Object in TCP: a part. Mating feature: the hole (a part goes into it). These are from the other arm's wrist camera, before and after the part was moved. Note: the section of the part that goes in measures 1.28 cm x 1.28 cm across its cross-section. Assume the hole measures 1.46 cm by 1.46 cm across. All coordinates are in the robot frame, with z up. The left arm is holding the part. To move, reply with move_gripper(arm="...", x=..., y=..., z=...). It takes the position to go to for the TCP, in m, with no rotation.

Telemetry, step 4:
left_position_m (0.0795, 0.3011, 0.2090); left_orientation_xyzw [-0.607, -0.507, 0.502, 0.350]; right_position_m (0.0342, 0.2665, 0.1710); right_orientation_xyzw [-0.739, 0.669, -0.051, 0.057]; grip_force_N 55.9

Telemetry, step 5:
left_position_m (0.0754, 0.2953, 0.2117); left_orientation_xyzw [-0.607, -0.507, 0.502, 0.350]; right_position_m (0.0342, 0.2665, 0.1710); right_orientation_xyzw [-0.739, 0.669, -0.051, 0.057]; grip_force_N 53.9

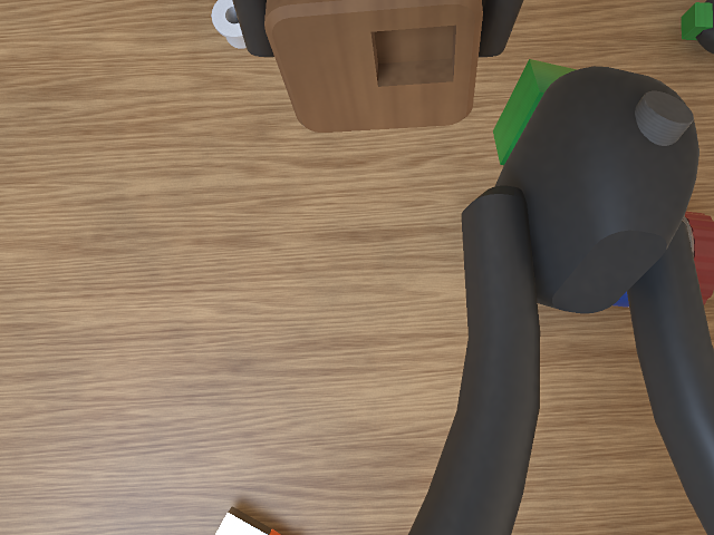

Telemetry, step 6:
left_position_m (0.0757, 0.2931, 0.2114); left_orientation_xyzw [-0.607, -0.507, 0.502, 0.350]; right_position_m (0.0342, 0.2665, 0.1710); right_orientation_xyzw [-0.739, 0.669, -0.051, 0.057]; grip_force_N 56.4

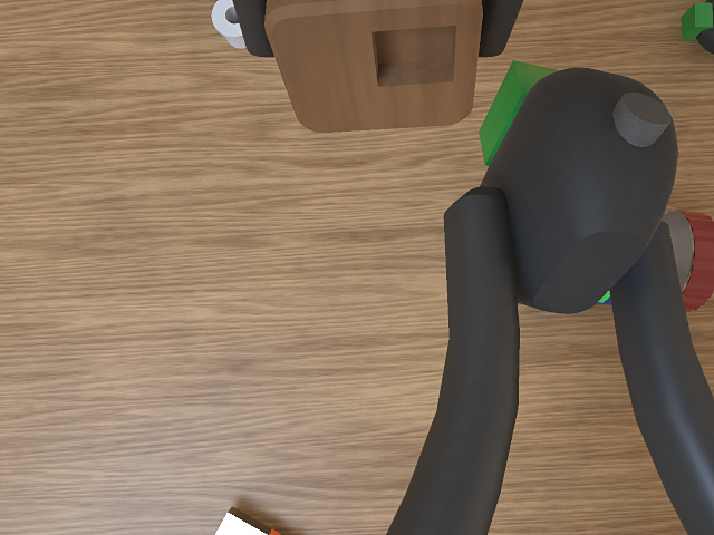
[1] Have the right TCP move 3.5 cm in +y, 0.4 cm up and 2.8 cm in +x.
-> move_gripper(arm="right", x=0.0622, y=0.3015, z=0.1750)
